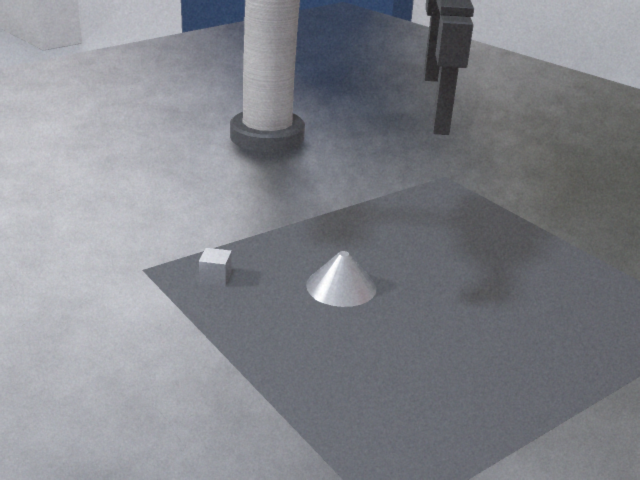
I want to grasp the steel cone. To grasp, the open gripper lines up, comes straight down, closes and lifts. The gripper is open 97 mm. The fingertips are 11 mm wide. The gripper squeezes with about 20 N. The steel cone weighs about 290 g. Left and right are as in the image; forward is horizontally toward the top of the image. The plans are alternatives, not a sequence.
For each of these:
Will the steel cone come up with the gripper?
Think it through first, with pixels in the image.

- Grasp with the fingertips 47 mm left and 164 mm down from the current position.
Open fingertips: (355, 314) and (358, 252)
Their height above the table: 7 mm
Way in: clear.
The fingers overlap it by 22 mm from their tips.
They meet a corner or a slope.
That's too steep for friction to hold.
Answer: No

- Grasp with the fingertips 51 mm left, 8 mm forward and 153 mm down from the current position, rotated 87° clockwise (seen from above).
Open fingertips: (296, 263) and (409, 267)
Their height above the table: 18 mm
Way in: clear.
The fingers overlap it by 16 mm from their tips.
They meet a corner or a slope.
That's too steep for friction to hold.
Answer: No
